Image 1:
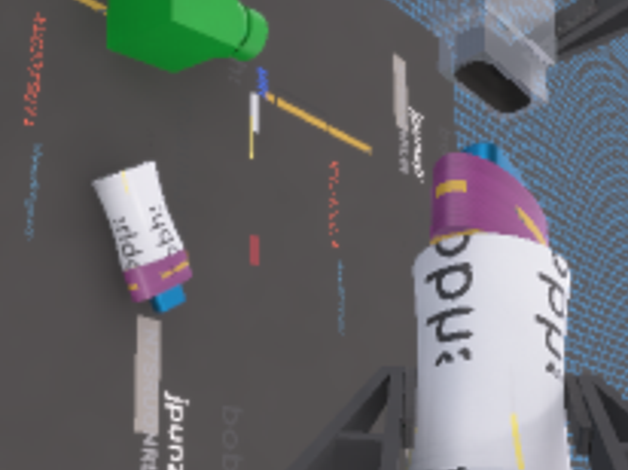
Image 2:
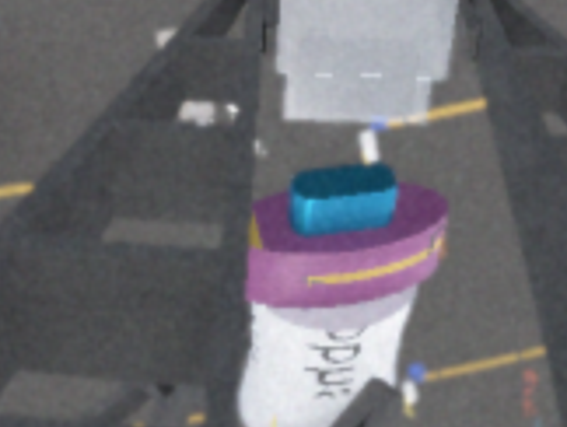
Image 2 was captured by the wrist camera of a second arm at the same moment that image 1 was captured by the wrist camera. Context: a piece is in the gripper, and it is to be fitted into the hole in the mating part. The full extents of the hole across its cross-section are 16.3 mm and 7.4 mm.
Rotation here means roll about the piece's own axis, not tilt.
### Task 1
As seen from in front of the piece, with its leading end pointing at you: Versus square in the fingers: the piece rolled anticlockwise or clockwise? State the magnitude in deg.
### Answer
clockwise, 28°

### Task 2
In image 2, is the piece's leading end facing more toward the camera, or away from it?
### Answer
toward

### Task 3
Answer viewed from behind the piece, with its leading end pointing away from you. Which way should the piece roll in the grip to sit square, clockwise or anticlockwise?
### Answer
clockwise

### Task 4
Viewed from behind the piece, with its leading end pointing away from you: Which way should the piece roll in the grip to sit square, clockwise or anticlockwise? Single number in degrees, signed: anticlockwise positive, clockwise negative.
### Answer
-28
